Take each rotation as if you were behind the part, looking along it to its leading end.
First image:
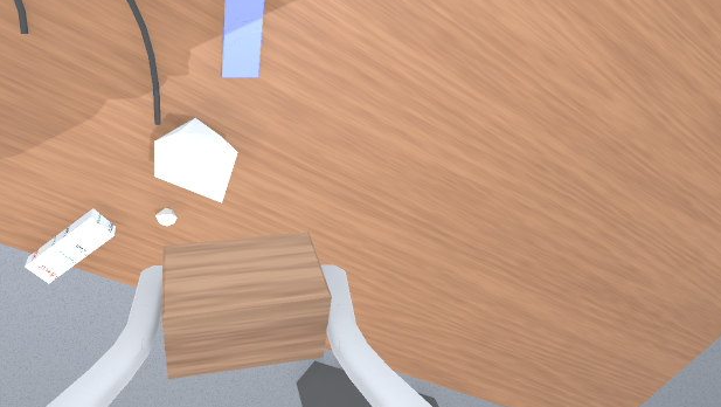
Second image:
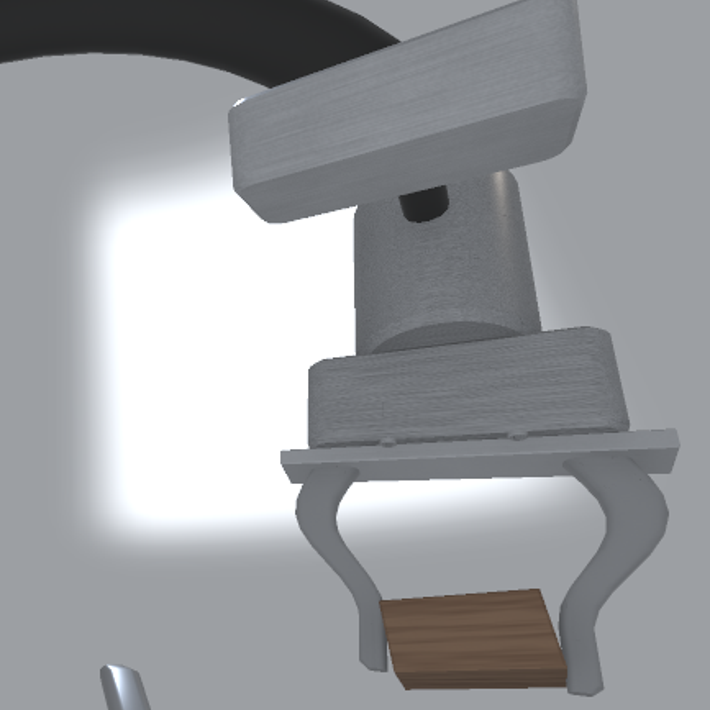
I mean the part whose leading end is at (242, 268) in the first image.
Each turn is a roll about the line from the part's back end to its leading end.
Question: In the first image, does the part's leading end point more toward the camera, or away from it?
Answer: Toward
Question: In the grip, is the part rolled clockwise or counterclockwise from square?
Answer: Clockwise
